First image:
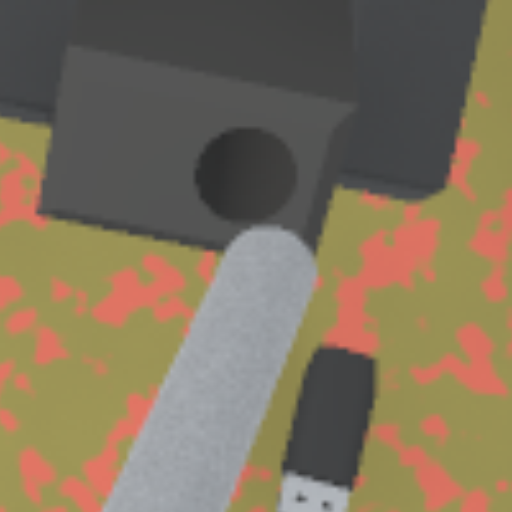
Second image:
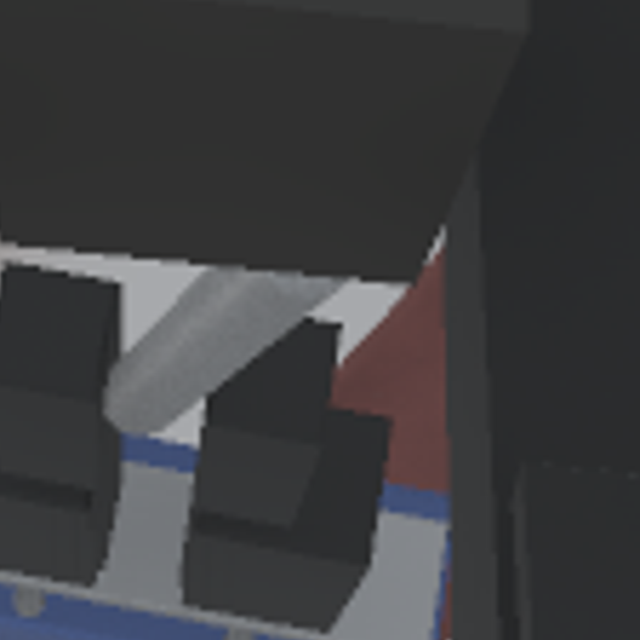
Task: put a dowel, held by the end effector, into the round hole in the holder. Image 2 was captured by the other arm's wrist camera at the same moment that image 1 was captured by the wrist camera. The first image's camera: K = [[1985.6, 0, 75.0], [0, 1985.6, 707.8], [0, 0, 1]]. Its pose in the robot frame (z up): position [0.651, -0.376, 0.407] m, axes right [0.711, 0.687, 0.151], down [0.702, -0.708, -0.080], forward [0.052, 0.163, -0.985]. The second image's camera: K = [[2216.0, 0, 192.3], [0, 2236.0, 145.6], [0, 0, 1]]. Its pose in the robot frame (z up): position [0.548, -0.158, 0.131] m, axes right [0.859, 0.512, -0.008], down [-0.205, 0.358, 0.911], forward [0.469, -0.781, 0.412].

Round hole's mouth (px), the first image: x=246, y=176
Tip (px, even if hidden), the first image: x=271, y=266
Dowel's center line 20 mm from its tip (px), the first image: x=229, y=363
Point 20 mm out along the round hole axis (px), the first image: x=243, y=261
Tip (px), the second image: x=310, y=241
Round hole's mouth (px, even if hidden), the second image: x=291, y=165
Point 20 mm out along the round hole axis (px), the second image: x=274, y=243
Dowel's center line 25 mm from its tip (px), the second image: x=242, y=303
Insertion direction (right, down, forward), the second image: [0.03, -0.34, -0.94]
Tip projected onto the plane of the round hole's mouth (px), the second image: x=329, y=166
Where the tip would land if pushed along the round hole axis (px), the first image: x=272, y=183
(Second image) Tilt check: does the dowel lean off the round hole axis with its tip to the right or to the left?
Right
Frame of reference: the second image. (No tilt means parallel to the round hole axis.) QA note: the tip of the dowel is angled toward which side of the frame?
Right
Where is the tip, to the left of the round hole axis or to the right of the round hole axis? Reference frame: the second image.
Right
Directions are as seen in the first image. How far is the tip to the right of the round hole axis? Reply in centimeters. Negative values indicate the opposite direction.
0.28
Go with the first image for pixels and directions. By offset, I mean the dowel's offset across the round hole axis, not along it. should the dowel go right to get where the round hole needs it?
no
